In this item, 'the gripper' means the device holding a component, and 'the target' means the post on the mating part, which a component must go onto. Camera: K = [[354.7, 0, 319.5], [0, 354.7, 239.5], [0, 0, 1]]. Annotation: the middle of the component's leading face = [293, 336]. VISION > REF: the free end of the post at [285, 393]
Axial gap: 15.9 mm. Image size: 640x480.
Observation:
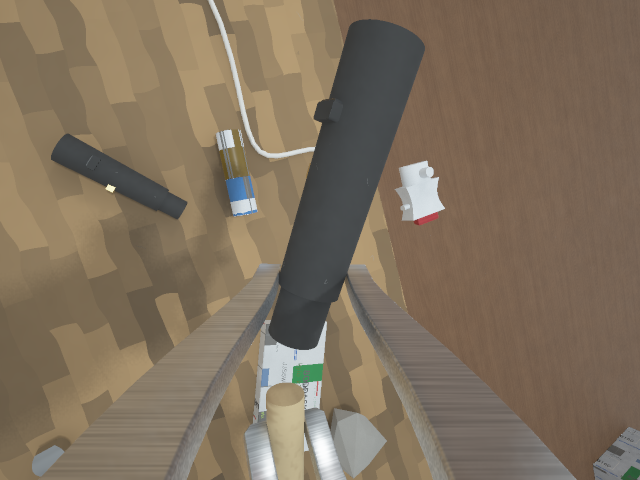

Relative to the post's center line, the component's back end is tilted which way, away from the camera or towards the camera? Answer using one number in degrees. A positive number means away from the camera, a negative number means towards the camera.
+1

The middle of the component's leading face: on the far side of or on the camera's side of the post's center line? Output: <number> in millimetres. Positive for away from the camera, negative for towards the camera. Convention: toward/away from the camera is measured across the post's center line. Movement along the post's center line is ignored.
+5.8

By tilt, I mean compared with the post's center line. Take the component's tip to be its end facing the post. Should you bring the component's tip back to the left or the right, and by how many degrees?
The right, 17°

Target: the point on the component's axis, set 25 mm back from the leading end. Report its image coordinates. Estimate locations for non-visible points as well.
[316, 262]

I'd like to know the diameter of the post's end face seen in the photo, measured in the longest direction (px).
38

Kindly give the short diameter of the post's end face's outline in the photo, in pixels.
24

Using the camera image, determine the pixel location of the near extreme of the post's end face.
[285, 406]

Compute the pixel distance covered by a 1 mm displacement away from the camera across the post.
2.0

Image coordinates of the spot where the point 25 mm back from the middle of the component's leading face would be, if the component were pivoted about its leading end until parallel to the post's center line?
[292, 259]

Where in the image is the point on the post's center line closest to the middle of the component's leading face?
[284, 345]

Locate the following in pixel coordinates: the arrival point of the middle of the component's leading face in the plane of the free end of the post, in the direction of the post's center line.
[293, 382]
